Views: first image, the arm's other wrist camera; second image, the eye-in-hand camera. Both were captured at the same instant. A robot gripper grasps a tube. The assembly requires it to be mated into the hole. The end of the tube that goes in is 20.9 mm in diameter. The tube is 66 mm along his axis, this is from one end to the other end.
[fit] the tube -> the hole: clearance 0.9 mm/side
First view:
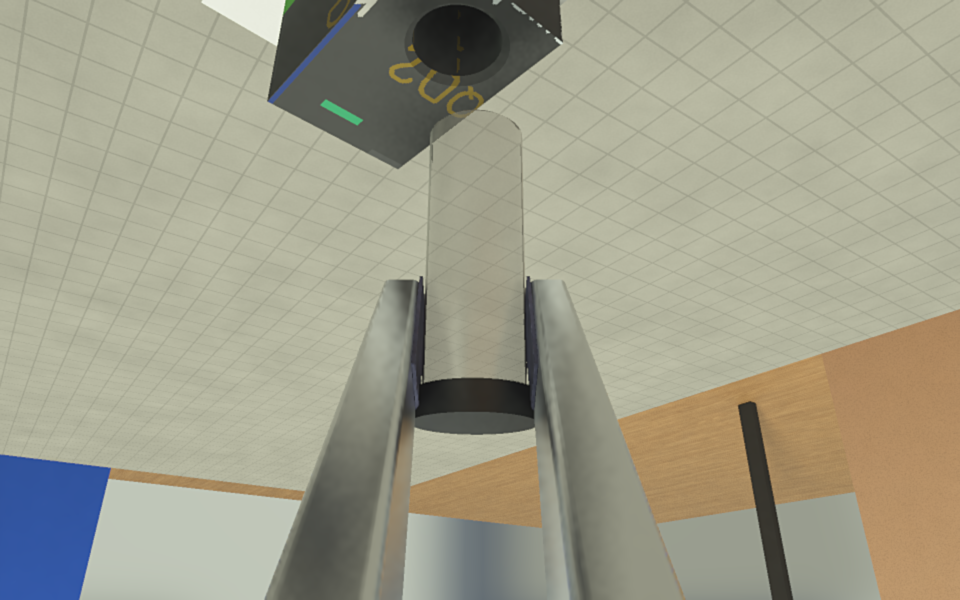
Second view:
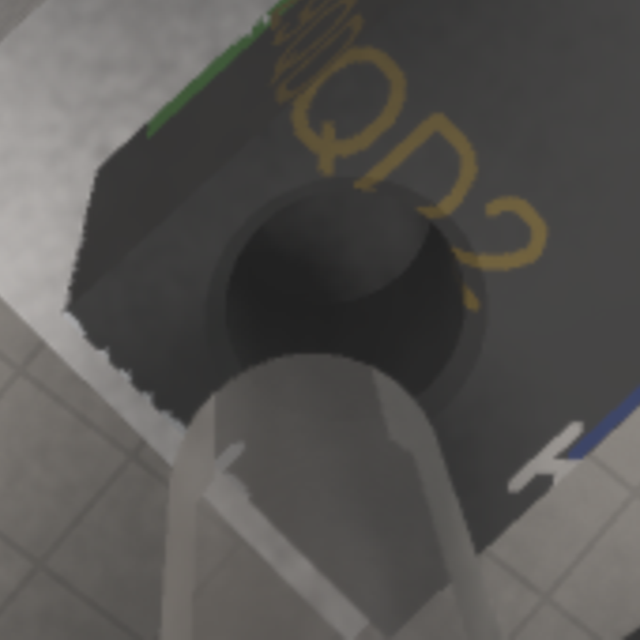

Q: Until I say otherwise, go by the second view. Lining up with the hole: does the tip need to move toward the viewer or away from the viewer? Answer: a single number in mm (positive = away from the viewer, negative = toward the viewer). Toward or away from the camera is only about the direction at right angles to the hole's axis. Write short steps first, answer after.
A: The second view: tip at [307, 487], hole at [347, 314]
The first view: tip at [476, 134], hole at [457, 47]
Let g be the gap along the axis, d the offset away from the second view's camera, and s the offset to the right in the second view
s ≈ -4.9 mm
In the second view it looks 11.9 mm out along the axis: 0.4 g + 0.92 d + 0.03 s = 11.9
In the first view it looks 18.5 mm out along the axis: 0.68 g - 0.71 d + 0.17 s = 18.5
Solving: g = 29.0 mm, d = 0.5 mm
Answer: -0.5
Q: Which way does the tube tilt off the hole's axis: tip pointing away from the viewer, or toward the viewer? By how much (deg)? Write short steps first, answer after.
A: If it were straight, the tube would be seen about 28° from end-on
It's seen about 22° from end-on
Its back end leans 28 - 22 = 6° toward the viewer, so its tip points away from the viewer
Answer: 6 degrees away
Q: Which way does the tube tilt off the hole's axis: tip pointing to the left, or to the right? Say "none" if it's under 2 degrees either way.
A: none
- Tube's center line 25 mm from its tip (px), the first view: [475, 233]
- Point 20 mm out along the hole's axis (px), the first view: [456, 109]
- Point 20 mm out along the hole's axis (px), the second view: [362, 416]
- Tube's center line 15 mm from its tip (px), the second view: [319, 577]
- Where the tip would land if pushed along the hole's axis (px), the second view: [295, 326]
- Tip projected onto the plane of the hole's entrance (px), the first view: [476, 43]
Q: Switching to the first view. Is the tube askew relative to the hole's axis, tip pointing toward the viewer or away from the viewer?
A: Toward
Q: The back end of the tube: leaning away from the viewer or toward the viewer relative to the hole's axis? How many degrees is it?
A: 6 degrees away
